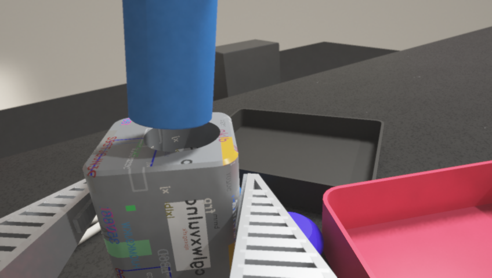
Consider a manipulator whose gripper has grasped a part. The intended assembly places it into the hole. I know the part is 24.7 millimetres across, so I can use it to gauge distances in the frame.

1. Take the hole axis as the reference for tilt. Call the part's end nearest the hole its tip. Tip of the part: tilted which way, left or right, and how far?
7° to the left
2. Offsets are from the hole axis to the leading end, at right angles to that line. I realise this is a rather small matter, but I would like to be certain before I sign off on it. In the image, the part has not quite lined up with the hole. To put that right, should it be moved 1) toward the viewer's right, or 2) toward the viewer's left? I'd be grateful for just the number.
1
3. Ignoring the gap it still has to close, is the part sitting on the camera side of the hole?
Yes
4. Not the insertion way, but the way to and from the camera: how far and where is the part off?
4.8 mm too close to the camera
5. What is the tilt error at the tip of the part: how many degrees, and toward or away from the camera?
4° toward the camera
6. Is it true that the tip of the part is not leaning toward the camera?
No
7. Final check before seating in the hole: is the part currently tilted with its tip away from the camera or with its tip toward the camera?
It is tilted with its tip 4° toward the camera.
